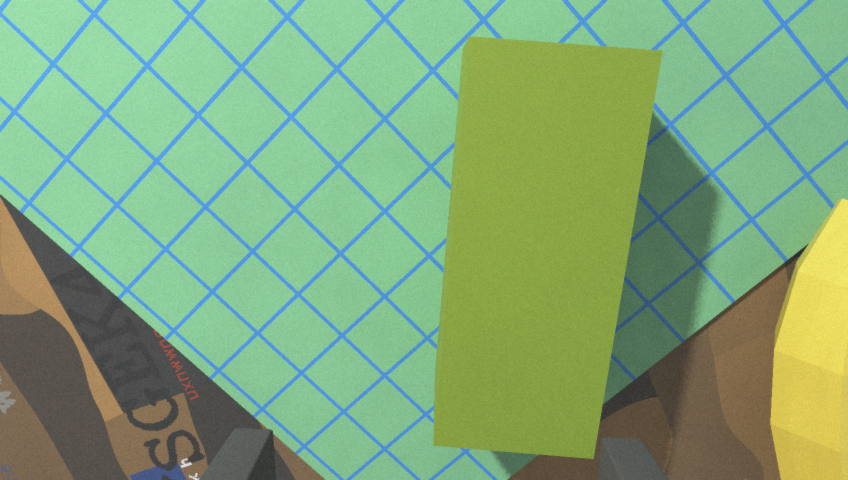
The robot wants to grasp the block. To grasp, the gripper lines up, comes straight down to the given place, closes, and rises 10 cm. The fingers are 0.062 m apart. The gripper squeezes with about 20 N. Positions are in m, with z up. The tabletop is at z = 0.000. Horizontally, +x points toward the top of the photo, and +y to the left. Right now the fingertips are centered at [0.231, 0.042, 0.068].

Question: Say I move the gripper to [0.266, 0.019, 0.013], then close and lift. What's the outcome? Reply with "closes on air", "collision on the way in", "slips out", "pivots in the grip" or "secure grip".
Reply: secure grip

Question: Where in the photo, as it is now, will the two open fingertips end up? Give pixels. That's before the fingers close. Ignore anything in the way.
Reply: [407, 233] and [639, 237]

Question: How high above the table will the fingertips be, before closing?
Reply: 0.013 m
